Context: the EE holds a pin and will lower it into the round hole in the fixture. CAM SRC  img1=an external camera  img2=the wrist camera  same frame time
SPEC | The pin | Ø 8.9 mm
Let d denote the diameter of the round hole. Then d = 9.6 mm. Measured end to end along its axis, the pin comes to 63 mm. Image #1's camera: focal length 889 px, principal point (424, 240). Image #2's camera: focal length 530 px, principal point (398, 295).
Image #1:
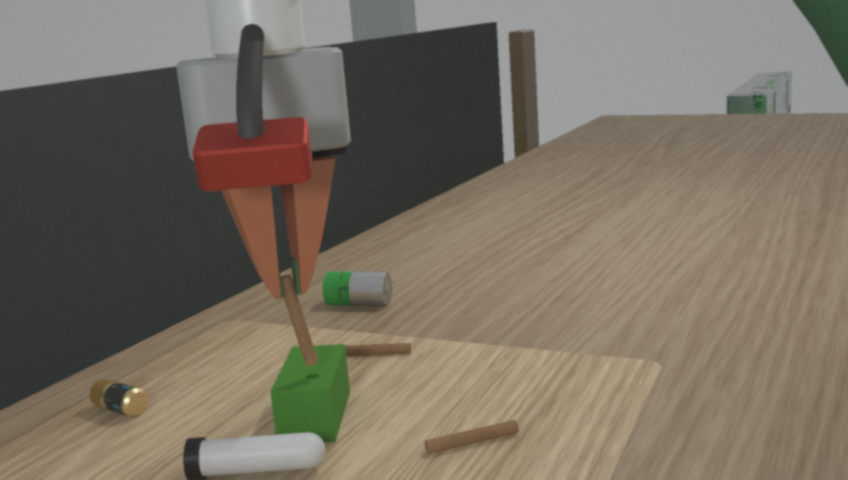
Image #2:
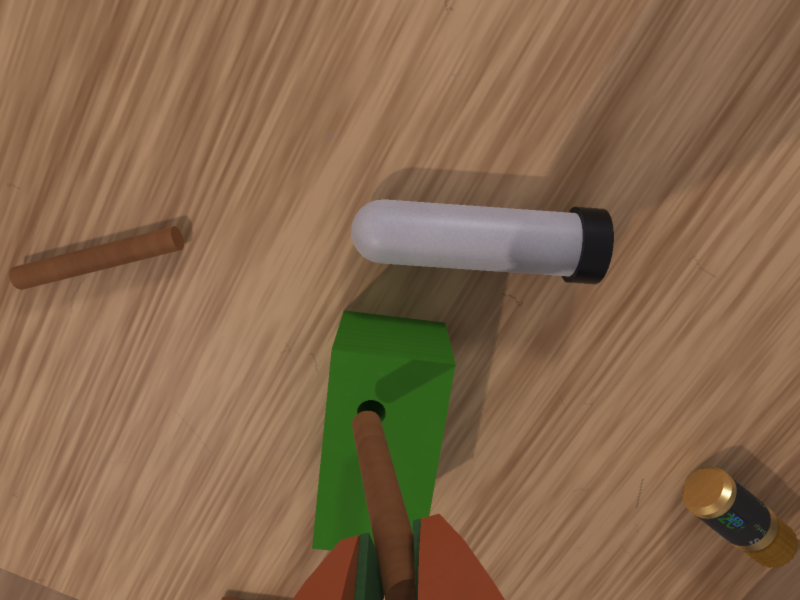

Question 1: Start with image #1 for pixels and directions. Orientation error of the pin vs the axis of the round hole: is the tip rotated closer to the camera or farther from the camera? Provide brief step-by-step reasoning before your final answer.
Tip at (311, 362)
50 mm back along its center line: (289, 294)
If it were straight, that would be at (303, 292)
The difference has a component of 1.2 px farther from the camera
At about 0.46 px/mm, that's 1.2 / 0.46 = 2.6 mm
Its back end leans asin(2.6 / 50) = 3° that way, so its tip points closer to the camera
=> Closer

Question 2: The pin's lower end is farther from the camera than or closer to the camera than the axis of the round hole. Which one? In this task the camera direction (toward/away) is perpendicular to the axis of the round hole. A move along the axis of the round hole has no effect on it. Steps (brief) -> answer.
Image #1: tip at (311, 362), round hole at (312, 376)
Image #2: tip at (366, 423), round hole at (371, 413)
Let g be the gap along the axis, d the offset away from image #1's camera, and s the offset to the right in image #1
s ≈ 0.7 mm
In image #1 it looks 9.0 mm out along the axis: 0.92 g + 0.39 d = 9.0
In image #2 it looks 3.3 mm out along the axis: 0.49 g + 0.85 d + 0.16 s = 3.3
Solving: g = 10.8 mm, d = -2.5 mm
=> Closer

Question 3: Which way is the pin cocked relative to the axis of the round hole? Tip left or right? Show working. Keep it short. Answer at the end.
Tip at (311, 362)
50 mm back along its center line: (289, 294)
If it were straight, that would be at (303, 292)
The difference has a component of 13.9 px left
At about 1.52 px/mm, that's 13.9 / 1.52 = 9.1 mm
Its back end leans asin(9.1 / 50) = 10° that way, so its tip points right
=> Right
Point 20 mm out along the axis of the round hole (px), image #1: (309, 349)
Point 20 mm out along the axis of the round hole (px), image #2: (367, 447)
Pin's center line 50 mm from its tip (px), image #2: (395, 547)
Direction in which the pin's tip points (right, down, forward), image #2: [-0.19, -0.32, 0.93]
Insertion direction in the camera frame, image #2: [0.00, -0.29, 0.96]
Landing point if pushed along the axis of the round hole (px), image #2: (368, 406)
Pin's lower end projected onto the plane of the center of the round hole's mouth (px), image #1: (313, 377)
